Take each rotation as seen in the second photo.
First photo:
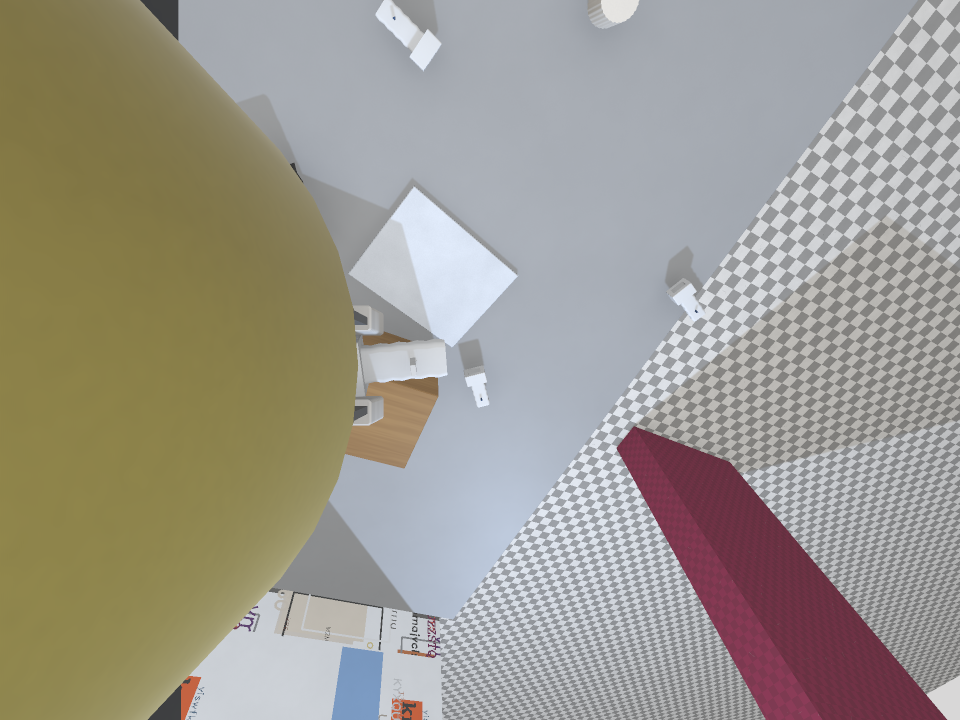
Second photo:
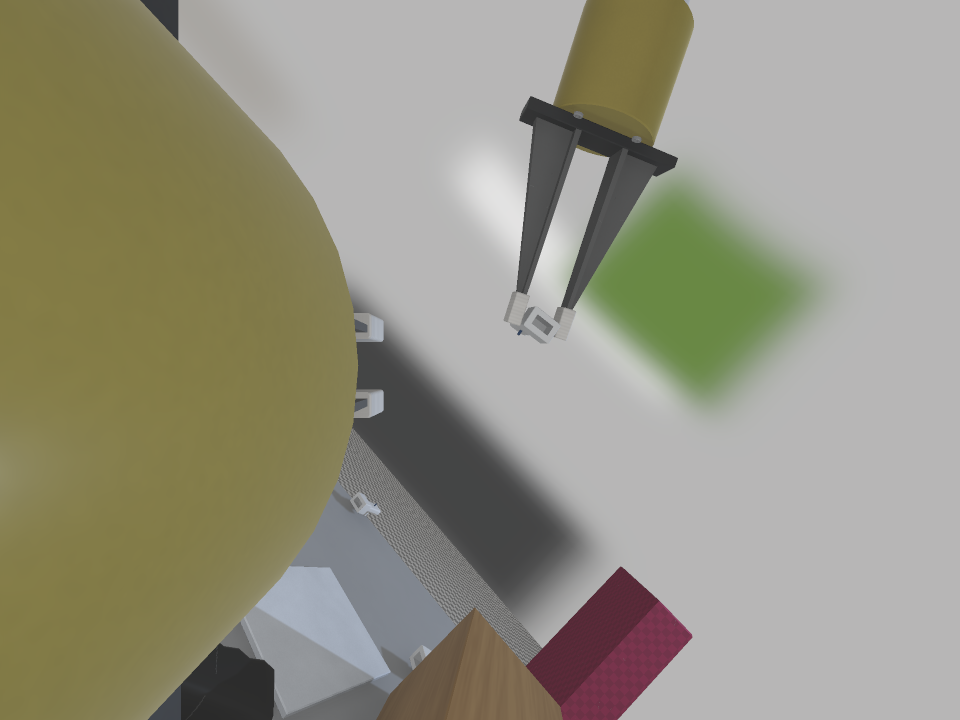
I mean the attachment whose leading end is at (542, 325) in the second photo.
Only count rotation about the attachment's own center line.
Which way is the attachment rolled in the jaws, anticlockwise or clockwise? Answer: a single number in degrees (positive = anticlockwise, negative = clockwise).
-18
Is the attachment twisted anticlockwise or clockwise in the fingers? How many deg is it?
clockwise, 18°
